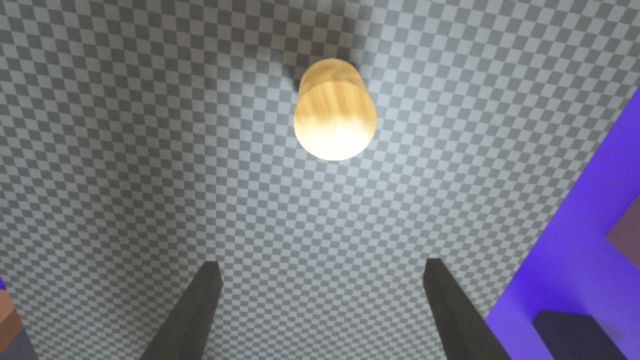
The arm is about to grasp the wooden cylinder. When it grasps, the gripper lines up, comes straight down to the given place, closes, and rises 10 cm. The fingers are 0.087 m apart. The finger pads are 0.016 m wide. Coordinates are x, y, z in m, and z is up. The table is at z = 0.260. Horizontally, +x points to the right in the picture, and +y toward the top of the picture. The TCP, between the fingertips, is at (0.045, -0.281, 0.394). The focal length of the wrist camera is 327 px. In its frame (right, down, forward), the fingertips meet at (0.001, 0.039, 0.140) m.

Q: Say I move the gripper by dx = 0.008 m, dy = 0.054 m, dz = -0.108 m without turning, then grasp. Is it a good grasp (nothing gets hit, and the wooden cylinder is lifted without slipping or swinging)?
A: Yes.

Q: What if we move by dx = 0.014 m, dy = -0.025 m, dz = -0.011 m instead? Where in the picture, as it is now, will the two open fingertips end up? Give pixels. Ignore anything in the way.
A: (262, 291) and (438, 289)

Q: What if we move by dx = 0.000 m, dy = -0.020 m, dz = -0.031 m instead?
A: (241, 256) and (402, 254)

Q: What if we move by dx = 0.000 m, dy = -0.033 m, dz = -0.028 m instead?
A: (243, 276) and (400, 274)

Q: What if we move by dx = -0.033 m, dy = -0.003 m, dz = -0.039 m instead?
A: (179, 222) and (341, 219)

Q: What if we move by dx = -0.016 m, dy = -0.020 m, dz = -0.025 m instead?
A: (208, 263) and (374, 261)

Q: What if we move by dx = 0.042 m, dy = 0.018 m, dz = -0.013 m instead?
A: (319, 220) and (520, 217)

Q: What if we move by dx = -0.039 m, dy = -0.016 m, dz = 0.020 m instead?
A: (115, 339) and (333, 337)

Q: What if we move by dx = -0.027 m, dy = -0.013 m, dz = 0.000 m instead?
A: (164, 293) and (359, 291)
